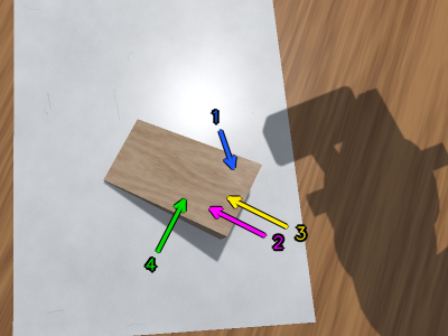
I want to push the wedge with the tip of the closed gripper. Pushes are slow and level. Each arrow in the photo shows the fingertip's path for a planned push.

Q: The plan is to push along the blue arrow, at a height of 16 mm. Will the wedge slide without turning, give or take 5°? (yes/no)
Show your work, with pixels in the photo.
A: The push goes from (220, 131) to (232, 167).
In the photo, it goes mostly down.
The center of mass is at (194, 183).
The push's line passes right of the center of mass.
Pushing down, right of the center of mass, turns it clockwise.
Answer: no
